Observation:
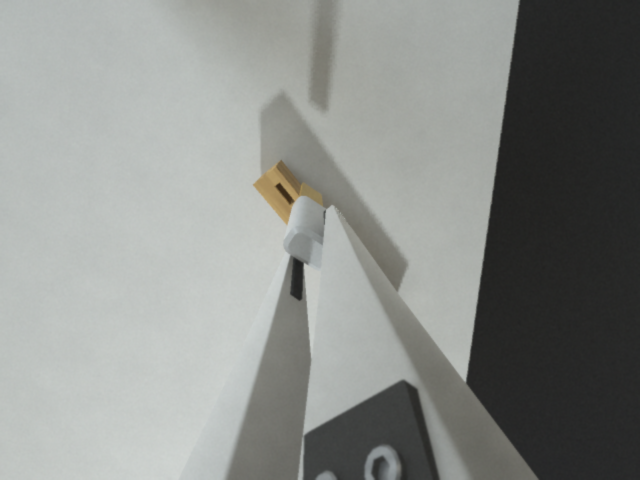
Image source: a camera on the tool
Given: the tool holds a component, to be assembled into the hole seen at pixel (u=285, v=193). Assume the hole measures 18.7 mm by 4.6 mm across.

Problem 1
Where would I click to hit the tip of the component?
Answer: [311, 188]
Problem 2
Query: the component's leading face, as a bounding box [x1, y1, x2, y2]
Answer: [302, 181, 320, 194]
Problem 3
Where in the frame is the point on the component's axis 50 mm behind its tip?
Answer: [311, 203]
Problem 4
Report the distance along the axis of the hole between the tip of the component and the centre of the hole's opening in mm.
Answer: Unclear when looking along the axis: probably 0 to 6 mm. A look from the side would settle it.
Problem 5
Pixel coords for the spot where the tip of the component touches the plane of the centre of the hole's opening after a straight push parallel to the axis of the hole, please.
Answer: [311, 187]
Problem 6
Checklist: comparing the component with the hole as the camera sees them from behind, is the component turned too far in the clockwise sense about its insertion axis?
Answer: No
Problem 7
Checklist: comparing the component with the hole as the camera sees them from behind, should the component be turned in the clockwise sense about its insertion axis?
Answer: Yes
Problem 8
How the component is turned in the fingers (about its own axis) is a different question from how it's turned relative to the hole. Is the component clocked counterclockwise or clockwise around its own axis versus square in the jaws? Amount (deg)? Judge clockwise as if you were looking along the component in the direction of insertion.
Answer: Counterclockwise, 11°
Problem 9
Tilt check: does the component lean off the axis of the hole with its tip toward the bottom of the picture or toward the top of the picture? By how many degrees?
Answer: Down, 1°
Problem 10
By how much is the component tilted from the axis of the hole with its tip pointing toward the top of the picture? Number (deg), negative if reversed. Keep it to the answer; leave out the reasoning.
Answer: -1
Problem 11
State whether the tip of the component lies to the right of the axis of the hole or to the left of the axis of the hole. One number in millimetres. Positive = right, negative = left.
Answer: +20.4
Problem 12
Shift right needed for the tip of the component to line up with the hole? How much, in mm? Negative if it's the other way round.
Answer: -20.4
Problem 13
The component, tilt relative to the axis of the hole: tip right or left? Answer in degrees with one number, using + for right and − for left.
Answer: 0
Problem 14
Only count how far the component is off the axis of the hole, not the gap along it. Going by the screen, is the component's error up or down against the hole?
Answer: The error is up on the screen.
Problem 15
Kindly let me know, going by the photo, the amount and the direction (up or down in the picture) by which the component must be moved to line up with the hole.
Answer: Down, 4.6 mm
